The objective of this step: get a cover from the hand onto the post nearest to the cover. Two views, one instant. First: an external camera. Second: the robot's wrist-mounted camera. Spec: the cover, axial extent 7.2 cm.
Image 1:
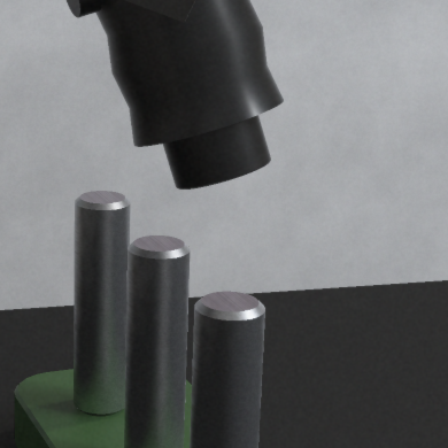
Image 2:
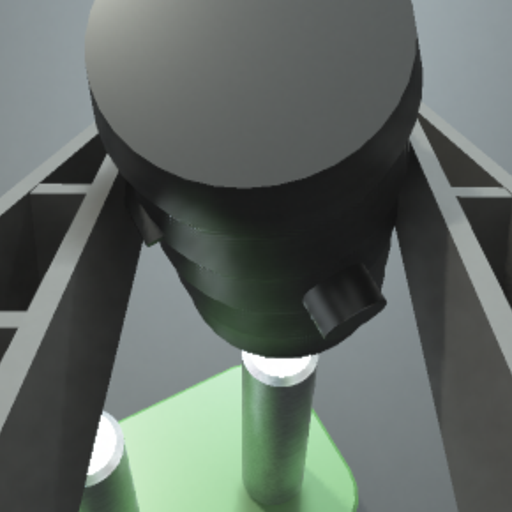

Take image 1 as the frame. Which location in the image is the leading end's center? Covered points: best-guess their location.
(223, 174)
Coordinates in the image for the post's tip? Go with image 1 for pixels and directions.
(230, 301)
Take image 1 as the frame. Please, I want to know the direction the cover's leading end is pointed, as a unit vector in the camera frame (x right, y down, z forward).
[0.30, 0.94, 0.14]
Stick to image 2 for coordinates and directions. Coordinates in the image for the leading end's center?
(287, 276)
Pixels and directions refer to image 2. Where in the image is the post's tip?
(280, 348)
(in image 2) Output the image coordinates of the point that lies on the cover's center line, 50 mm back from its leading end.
(266, 143)
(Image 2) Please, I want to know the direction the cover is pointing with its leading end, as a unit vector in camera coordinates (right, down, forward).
[0.06, 0.40, 0.91]
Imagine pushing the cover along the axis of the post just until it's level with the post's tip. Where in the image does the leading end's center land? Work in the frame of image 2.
(281, 359)
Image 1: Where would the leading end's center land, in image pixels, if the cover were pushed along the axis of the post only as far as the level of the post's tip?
(218, 300)
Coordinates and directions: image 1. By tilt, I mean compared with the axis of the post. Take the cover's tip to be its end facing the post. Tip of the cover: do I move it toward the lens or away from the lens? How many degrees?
Away from the lens, 6°
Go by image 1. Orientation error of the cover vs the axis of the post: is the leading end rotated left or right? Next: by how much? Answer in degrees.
Right, 18 deg
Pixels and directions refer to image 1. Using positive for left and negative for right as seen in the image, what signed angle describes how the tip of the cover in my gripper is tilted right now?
-18°
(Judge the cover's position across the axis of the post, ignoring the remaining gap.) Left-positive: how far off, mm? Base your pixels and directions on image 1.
2 mm
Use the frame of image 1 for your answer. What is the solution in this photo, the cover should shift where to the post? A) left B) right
B
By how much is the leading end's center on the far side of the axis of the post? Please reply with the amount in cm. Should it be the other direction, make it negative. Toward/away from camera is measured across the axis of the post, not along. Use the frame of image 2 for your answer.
-0.2
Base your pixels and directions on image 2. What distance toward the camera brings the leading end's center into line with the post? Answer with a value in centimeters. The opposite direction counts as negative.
-0.2
